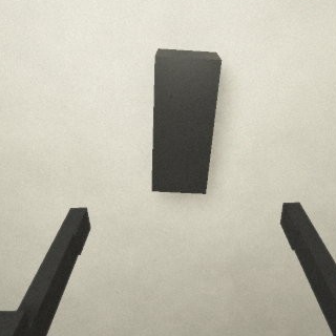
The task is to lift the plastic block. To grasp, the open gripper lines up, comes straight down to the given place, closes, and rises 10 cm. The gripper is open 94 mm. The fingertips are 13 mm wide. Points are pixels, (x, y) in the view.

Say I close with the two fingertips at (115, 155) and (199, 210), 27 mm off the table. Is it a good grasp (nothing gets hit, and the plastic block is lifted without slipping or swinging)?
No
